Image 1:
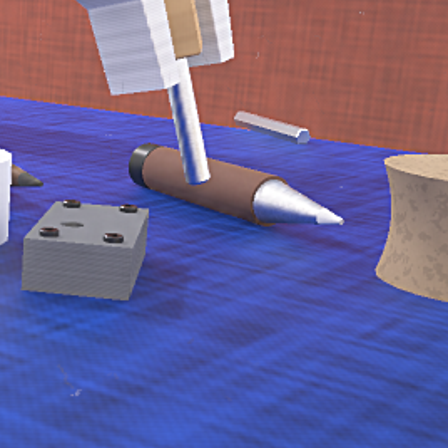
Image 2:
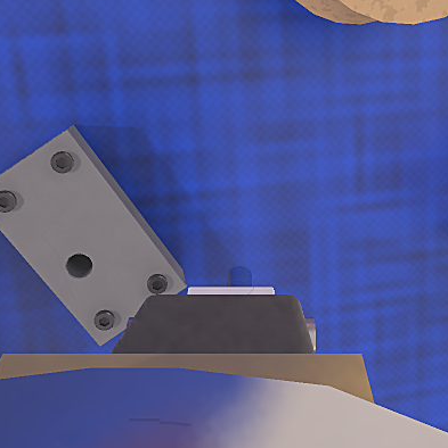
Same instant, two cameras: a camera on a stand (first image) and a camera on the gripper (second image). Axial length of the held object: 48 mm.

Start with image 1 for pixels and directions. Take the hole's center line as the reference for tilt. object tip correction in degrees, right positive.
-16
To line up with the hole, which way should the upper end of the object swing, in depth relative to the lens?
Away from the lens
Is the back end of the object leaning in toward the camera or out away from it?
toward
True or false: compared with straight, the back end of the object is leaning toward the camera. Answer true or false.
true
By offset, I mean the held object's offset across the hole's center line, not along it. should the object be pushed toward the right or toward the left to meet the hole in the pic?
toward the left
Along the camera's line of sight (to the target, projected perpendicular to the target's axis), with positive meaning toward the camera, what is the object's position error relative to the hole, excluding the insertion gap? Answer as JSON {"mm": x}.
{"mm": 22}
